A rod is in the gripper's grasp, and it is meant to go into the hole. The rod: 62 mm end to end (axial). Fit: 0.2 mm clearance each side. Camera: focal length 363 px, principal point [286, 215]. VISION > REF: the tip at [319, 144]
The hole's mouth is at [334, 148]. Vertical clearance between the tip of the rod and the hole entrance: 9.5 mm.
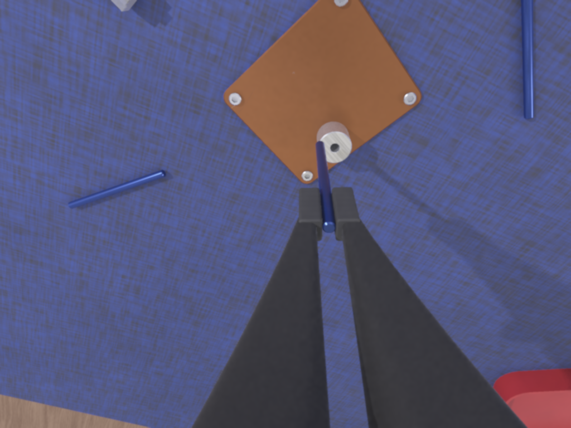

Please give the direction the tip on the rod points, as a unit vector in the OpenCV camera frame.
[0.03, -0.56, 0.83]
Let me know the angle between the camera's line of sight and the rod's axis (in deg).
23.3
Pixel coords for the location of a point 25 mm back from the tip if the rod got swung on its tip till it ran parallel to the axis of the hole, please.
[323, 170]
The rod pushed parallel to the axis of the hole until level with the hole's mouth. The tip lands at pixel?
[318, 136]
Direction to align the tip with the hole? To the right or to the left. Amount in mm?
6 mm right
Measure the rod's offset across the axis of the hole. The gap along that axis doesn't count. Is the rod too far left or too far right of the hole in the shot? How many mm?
Left, 6 mm
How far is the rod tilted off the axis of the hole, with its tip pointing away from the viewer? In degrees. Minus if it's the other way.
-0.4
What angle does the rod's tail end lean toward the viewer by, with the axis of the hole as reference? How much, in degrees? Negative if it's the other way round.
-0.4
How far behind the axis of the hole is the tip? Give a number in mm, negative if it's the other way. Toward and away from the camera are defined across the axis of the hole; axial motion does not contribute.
-7
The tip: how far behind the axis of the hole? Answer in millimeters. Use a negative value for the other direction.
-7
